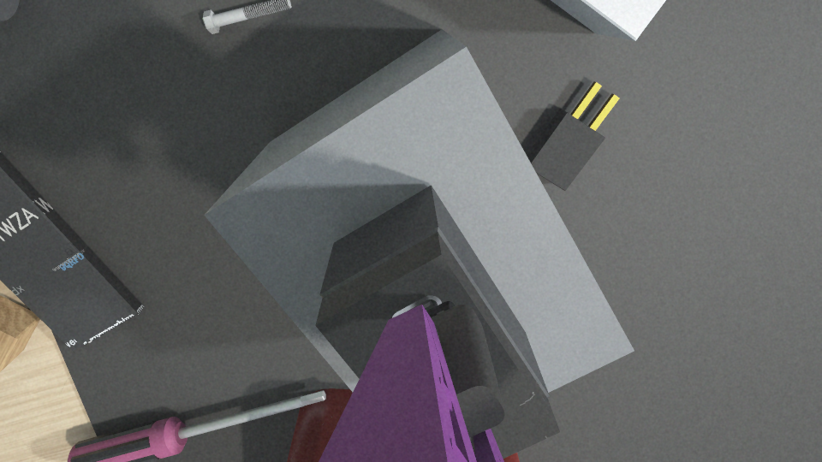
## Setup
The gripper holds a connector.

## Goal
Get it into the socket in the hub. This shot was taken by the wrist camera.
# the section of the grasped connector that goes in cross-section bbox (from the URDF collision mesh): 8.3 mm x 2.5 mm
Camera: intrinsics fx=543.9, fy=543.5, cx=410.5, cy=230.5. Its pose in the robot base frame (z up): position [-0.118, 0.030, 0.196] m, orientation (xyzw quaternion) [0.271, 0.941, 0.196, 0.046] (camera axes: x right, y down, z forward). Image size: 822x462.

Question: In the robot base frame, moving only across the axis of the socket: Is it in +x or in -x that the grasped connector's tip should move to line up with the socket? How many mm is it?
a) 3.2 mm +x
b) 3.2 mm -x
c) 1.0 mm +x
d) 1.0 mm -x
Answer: a
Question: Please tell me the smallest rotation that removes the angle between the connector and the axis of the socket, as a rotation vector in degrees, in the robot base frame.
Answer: [-2, 1, 0]
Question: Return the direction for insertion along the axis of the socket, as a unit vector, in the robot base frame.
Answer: [0.00, 0.00, -1.00]
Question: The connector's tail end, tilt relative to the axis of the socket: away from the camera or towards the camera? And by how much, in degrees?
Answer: 1.8° towards
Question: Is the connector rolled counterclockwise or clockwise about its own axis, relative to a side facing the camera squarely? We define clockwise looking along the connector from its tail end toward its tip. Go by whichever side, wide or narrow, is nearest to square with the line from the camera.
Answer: Counterclockwise
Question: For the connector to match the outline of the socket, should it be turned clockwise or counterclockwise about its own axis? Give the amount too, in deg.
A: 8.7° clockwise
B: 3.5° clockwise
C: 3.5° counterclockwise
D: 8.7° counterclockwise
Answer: C
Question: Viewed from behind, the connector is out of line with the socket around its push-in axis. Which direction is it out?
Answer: Clockwise
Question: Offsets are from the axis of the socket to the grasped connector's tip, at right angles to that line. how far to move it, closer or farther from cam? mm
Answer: farther, 1.3 mm
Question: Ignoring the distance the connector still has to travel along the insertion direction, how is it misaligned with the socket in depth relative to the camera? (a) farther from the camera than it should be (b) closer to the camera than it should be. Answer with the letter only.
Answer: b
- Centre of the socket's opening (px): (416, 313)
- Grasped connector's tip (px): (433, 313)
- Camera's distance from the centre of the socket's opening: 10.1 cm
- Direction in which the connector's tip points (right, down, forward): [-0.02, -0.36, 0.93]
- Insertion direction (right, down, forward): [-0.02, -0.39, 0.92]
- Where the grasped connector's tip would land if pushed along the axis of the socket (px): (432, 305)
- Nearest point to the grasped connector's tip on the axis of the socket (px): (417, 321)
